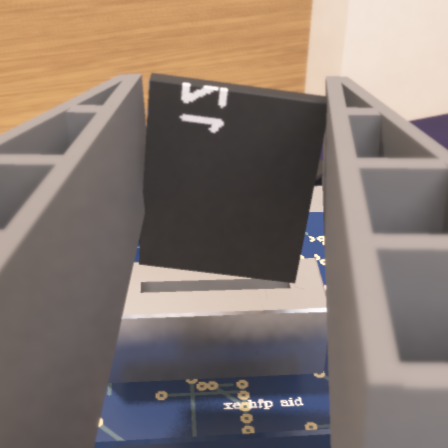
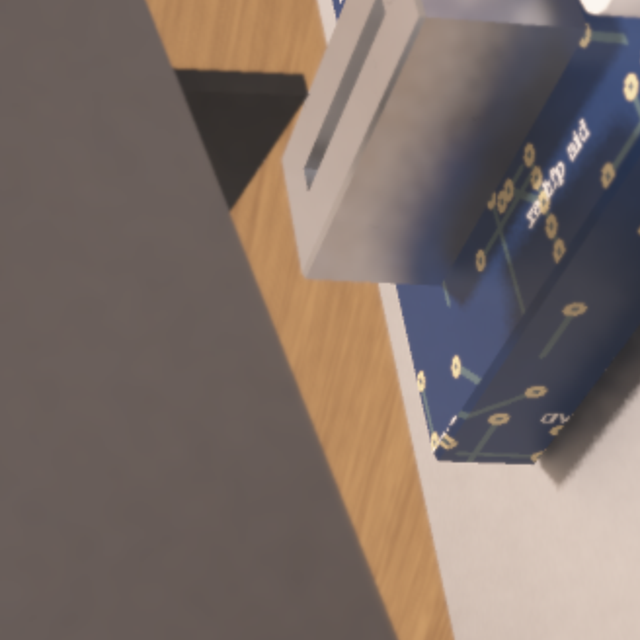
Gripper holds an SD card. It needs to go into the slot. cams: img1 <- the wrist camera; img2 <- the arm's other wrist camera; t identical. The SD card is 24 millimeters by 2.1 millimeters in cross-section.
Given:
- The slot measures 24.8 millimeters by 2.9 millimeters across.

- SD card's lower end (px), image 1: [218, 270]
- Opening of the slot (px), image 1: [216, 285]
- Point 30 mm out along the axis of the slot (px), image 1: [221, 123]
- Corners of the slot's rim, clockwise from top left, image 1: [140, 281], [288, 277], [290, 288], [140, 292]
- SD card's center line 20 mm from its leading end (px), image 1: [231, 162]
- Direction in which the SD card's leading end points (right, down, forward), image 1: [-0.14, 0.82, 0.55]
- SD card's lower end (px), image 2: [259, 158]
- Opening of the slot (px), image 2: [341, 96]
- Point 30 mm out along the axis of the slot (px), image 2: [10, 74]
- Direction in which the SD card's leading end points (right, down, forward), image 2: [0.97, 0.05, 0.22]
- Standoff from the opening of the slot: 8.5 mm
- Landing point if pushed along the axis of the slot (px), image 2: [354, 164]
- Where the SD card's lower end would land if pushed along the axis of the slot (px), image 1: [216, 313]

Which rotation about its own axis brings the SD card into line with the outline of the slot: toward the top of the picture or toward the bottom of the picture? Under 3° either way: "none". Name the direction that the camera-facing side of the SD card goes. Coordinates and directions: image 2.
Up

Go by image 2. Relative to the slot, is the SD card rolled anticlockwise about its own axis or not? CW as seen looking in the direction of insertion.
No

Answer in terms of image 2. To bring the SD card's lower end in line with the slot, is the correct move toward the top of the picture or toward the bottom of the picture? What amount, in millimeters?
5.9 mm up

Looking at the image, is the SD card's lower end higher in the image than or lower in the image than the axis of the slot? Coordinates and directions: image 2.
Lower

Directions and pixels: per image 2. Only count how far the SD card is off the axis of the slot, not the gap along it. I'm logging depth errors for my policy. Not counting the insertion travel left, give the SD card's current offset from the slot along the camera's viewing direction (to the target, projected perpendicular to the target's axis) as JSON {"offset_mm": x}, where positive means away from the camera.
{"offset_mm": -4.5}

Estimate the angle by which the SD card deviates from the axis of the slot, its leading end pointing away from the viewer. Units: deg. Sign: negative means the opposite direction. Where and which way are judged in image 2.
6

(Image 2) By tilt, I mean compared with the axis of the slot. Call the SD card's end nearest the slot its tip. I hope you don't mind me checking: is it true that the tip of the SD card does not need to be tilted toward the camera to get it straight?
No

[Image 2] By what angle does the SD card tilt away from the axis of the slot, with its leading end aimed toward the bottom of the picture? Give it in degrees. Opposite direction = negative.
-1

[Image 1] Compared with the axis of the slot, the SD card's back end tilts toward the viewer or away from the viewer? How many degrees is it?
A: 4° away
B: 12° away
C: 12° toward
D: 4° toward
D

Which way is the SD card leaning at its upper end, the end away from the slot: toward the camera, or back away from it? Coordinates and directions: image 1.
Toward the camera

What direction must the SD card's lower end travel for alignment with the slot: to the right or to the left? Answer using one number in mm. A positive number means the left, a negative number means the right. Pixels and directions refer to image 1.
0.2
